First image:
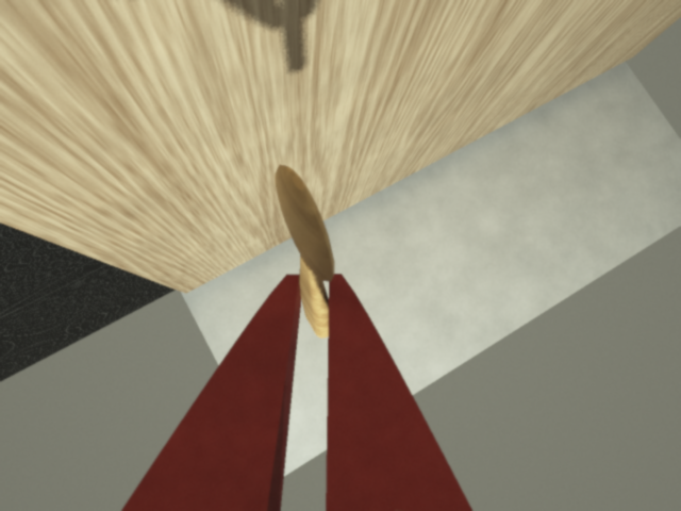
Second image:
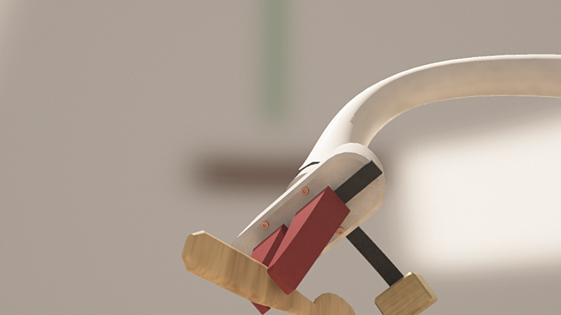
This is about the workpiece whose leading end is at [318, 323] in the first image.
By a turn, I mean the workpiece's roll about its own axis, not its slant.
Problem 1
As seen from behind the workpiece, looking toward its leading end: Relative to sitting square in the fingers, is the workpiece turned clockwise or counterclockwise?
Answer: Counterclockwise

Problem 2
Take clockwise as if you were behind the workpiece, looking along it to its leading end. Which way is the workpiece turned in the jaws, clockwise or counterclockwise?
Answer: Counterclockwise

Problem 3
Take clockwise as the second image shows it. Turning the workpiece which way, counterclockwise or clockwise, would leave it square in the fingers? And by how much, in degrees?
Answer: Counterclockwise, 30°
